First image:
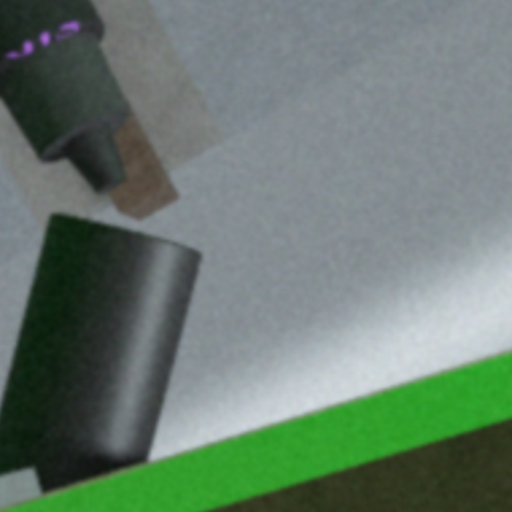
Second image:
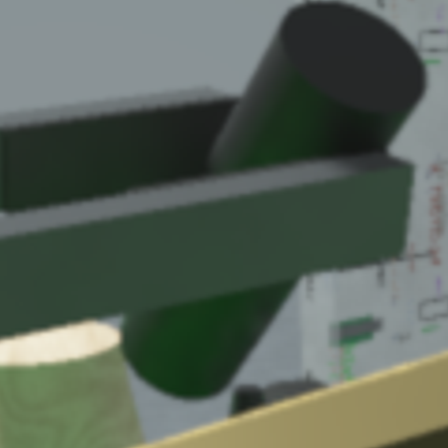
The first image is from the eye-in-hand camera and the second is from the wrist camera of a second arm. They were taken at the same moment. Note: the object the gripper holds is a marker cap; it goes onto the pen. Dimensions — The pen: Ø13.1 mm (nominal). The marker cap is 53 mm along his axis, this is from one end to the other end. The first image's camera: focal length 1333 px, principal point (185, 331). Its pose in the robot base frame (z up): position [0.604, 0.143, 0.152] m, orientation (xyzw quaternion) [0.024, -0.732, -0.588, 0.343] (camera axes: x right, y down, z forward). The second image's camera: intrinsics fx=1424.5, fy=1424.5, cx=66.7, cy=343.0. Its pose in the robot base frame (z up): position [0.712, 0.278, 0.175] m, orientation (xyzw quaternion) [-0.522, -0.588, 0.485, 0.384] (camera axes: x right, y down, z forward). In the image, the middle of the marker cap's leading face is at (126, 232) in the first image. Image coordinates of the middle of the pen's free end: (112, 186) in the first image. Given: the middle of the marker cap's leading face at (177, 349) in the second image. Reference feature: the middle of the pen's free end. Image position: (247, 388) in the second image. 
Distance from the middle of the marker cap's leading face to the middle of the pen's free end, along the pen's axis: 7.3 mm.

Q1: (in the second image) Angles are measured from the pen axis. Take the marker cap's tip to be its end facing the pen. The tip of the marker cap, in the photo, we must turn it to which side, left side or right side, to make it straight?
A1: right

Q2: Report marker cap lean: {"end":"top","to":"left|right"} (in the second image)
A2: {"end":"top","to":"right"}

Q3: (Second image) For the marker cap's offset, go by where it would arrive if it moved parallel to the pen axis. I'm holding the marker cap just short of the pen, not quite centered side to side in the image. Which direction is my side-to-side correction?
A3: Rightward.

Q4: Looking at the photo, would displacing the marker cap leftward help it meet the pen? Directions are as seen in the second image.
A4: No

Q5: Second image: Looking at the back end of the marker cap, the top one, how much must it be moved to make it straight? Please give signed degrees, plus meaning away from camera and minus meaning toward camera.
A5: +38°

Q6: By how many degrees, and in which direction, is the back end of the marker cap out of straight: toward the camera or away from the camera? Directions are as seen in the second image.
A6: 38°, toward the camera

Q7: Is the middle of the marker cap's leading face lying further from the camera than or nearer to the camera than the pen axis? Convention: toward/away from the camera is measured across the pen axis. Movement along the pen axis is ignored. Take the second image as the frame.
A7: Nearer

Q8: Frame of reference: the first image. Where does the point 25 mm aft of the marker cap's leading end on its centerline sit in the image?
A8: (66, 462)

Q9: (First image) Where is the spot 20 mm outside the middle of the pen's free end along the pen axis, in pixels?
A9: (195, 340)

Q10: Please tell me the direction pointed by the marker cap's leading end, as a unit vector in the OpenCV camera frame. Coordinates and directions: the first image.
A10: [0.25, -0.97, -0.01]

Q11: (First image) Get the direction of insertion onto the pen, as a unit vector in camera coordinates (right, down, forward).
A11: [-0.47, -0.88, 0.07]

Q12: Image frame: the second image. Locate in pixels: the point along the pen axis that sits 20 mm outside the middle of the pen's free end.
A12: (244, 243)

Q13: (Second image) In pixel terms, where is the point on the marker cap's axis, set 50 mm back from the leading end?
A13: (342, 74)

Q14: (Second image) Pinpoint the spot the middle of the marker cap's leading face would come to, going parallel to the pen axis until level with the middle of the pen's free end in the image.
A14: (179, 402)

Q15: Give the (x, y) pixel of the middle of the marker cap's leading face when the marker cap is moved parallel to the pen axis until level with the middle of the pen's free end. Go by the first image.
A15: (94, 172)
